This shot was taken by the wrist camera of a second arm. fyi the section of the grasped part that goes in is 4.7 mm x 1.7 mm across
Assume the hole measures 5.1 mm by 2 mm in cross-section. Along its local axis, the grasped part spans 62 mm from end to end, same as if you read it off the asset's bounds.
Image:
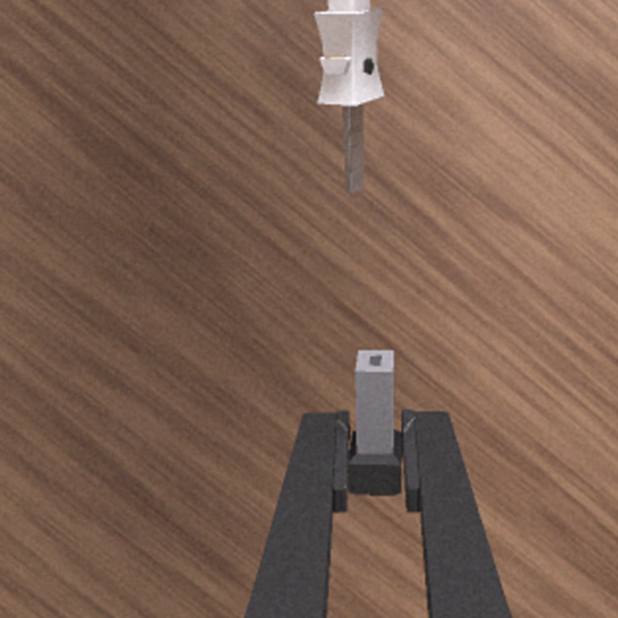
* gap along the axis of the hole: 27.6 mm

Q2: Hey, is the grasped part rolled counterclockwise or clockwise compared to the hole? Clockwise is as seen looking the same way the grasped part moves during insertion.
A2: clockwise
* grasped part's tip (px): x=354, y=190

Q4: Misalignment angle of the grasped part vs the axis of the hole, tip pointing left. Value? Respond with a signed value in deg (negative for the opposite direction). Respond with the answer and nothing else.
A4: -1

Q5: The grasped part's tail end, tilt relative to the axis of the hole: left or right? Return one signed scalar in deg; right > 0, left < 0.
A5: -1
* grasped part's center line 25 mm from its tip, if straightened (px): x=351, y=28
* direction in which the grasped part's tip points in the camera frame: [0.02, 0.90, 0.44]
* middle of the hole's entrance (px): x=375, y=360
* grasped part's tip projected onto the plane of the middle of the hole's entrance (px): x=356, y=346
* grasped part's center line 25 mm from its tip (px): x=349, y=28

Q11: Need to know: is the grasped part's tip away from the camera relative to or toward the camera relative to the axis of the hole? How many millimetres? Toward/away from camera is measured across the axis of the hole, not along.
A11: away, 6.7 mm

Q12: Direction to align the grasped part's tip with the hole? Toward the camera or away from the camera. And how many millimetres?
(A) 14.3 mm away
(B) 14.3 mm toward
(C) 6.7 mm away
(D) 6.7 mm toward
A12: D
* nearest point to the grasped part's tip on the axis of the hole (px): x=373, y=200
